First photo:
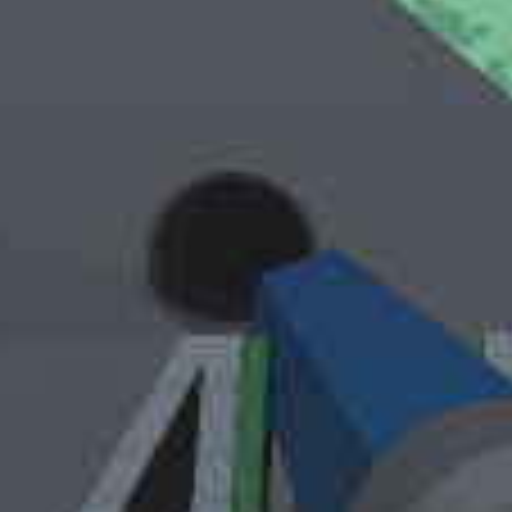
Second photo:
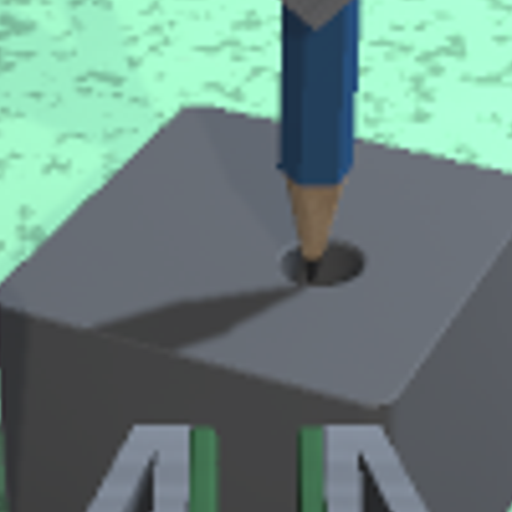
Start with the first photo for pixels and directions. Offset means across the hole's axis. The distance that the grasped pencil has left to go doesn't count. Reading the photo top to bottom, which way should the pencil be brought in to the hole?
Toward the top
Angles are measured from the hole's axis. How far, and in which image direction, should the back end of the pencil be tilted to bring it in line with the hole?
5° to the left
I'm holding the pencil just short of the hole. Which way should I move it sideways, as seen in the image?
Left.
